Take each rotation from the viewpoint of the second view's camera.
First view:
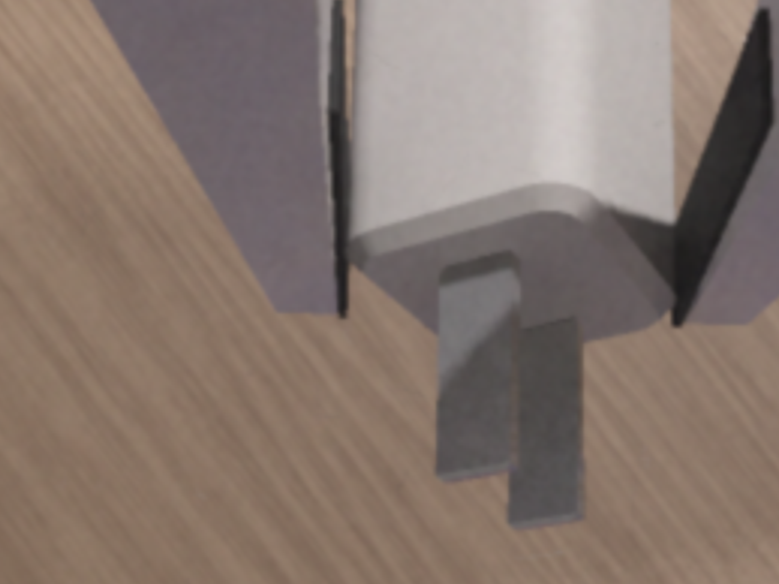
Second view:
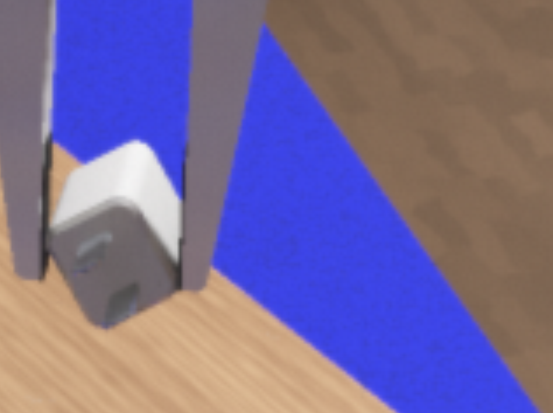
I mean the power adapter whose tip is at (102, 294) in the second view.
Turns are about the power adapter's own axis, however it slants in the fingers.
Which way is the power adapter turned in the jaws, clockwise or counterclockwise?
counterclockwise
